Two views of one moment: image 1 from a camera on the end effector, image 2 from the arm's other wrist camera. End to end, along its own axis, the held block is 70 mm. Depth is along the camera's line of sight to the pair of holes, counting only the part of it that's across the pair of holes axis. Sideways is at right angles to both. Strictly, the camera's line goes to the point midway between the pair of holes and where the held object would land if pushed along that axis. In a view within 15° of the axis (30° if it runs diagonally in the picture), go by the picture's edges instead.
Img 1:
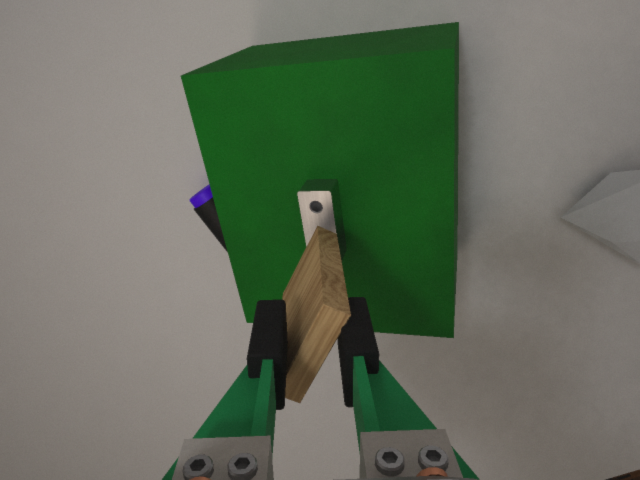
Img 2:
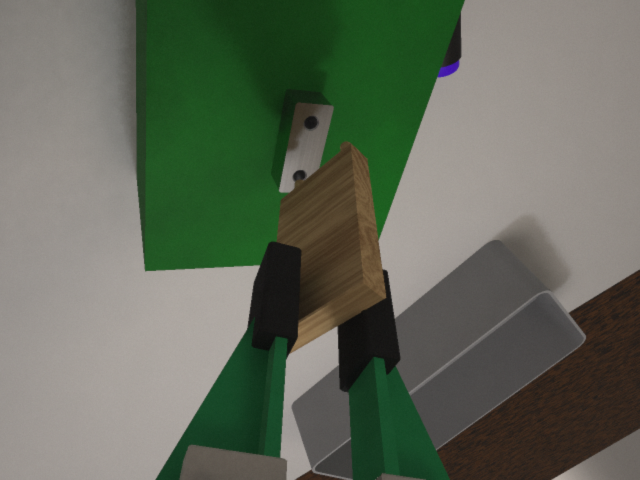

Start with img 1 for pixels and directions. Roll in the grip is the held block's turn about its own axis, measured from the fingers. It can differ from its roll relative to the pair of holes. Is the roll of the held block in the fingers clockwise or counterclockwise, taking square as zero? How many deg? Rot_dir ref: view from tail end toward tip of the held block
27° clockwise
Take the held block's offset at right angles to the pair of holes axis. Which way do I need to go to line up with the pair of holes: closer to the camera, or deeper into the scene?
Closer to the camera.
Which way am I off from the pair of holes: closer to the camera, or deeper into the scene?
Deeper into the scene.
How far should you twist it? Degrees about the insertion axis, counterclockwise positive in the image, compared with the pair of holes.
+32
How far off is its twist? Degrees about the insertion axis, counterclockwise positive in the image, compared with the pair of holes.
-32
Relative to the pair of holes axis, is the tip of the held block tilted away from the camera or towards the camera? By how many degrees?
16° away
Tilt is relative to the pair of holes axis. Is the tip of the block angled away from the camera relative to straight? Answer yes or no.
yes
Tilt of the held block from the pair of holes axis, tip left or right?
left
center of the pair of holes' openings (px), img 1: [319, 230]
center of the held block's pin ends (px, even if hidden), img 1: [308, 255]
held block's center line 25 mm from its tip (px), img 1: [309, 282]
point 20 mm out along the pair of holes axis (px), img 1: [306, 253]
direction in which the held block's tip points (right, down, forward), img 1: [-0.03, -0.38, 0.93]
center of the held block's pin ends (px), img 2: [322, 165]
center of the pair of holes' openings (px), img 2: [305, 150]
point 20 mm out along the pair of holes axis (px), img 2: [322, 177]
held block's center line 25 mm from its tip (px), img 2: [322, 208]
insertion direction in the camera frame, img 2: [-0.33, -0.60, 0.73]
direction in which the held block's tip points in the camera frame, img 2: [0.00, -0.67, 0.74]
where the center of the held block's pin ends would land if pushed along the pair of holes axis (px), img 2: [308, 144]
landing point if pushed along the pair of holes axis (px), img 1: [319, 235]
